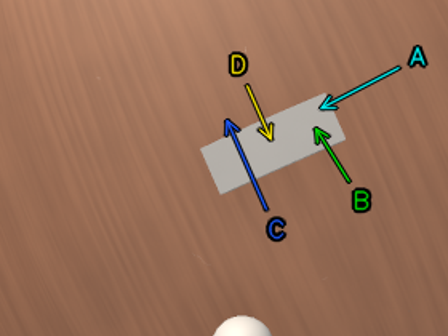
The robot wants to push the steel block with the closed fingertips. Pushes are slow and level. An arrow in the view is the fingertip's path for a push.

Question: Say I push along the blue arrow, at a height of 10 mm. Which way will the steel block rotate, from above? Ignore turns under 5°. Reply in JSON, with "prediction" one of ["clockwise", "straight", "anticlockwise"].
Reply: {"prediction": "clockwise"}

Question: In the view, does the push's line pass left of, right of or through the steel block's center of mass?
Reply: Left of it

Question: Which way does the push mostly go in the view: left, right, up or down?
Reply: up
